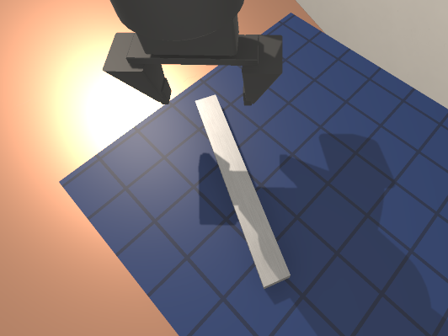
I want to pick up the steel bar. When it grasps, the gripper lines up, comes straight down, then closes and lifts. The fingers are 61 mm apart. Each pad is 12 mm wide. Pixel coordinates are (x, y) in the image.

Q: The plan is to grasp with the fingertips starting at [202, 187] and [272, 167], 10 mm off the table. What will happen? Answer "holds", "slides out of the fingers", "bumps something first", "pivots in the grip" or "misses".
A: holds
